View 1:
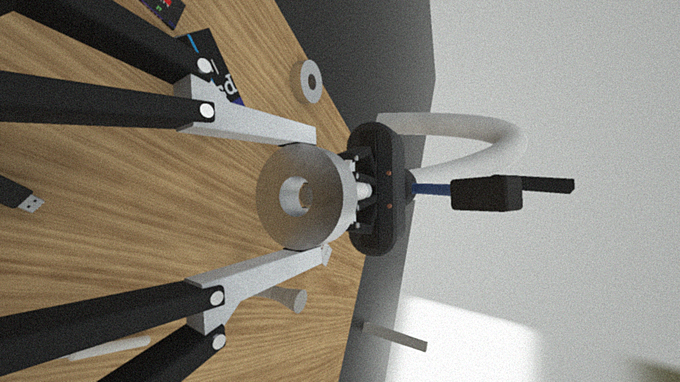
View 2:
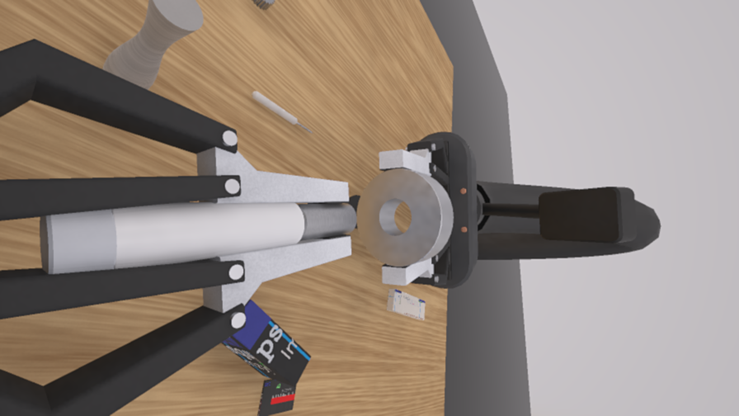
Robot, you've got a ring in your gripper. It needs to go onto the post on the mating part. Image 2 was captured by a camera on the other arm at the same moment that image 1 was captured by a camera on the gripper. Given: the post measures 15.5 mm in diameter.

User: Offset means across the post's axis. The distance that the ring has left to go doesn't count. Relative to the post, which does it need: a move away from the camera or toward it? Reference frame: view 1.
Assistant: away

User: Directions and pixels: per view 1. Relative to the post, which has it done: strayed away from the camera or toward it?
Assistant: toward

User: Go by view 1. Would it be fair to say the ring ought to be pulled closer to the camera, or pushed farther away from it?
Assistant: pushed

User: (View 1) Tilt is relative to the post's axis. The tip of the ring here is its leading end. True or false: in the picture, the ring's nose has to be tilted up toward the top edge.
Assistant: True

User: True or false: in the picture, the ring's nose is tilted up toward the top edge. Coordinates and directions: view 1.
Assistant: False

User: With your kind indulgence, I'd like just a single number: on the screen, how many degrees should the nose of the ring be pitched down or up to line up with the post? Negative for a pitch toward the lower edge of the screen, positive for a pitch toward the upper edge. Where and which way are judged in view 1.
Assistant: +3.0°
